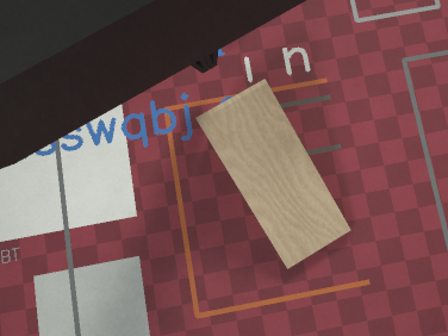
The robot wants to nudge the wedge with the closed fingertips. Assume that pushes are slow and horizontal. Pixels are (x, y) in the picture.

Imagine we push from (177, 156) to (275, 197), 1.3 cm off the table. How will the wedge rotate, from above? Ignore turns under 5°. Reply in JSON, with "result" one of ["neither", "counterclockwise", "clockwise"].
{"result": "counterclockwise"}
